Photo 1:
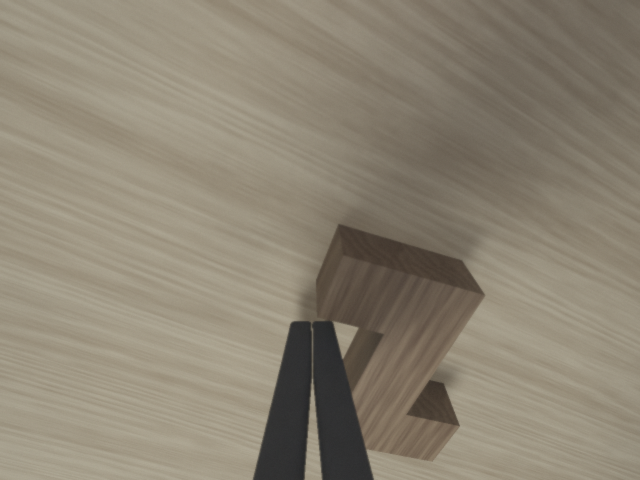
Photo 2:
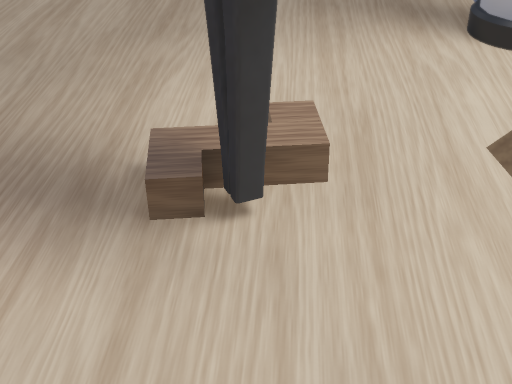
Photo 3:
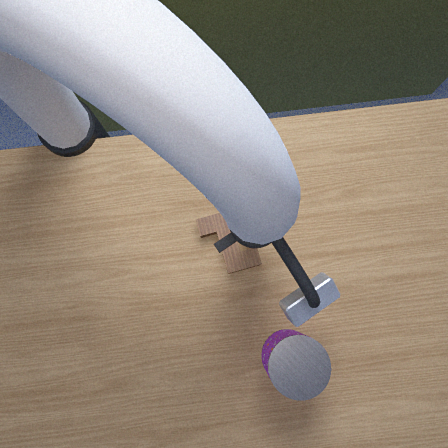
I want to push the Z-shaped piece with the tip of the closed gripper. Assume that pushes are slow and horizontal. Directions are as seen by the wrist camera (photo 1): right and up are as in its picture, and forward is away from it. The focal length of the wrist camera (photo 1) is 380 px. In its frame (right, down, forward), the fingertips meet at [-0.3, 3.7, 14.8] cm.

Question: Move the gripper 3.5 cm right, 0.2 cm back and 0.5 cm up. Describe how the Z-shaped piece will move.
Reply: It slides, and turns clockwise by about 20° (seen from above).

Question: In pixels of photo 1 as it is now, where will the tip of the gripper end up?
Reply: [401, 323]

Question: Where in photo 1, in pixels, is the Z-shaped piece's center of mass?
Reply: [390, 355]
